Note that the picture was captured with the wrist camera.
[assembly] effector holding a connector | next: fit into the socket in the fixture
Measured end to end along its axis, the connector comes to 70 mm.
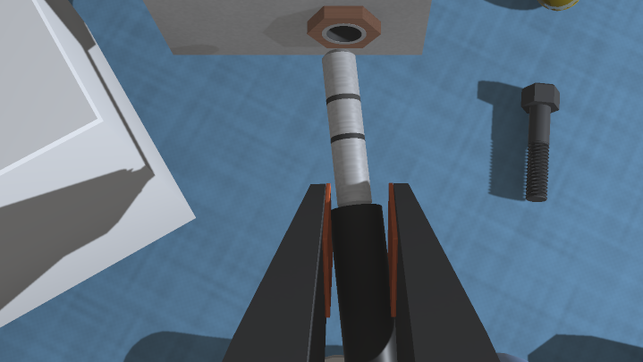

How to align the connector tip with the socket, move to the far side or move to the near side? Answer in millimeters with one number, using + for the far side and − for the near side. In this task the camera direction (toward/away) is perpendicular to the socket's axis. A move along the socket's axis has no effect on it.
2.2

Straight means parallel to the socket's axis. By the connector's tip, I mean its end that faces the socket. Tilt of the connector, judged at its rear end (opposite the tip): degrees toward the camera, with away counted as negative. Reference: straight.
-4°

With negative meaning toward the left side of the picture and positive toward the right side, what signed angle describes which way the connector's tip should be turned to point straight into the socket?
+6°

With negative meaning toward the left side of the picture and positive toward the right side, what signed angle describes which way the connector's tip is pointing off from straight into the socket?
-6°
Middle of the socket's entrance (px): (344, 34)
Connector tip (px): (338, 53)
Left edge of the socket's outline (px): (326, 33)
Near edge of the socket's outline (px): (344, 25)
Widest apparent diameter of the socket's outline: 35 px
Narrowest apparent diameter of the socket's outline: 16 px
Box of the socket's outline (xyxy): [326, 25, 361, 42]
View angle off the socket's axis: 63 deg
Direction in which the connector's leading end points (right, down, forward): [-0.12, -0.98, 0.16]
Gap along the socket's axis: 5.1 mm
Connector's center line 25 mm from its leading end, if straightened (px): (338, 181)
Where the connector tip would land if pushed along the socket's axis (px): (338, 28)
